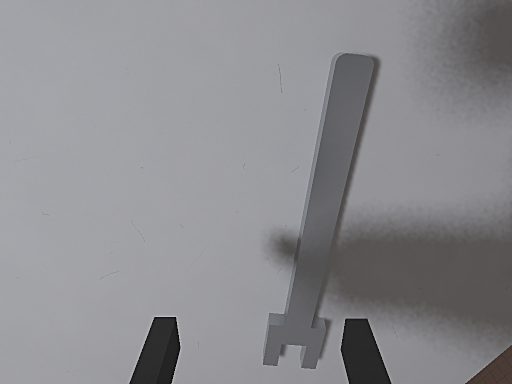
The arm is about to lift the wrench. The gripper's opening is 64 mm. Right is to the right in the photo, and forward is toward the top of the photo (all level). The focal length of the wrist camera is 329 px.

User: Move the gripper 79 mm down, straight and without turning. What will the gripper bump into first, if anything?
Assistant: The wrench

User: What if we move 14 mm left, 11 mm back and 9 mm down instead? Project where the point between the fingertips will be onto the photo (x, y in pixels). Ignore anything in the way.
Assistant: [227, 332]

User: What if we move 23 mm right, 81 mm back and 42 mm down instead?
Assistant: [297, 371]
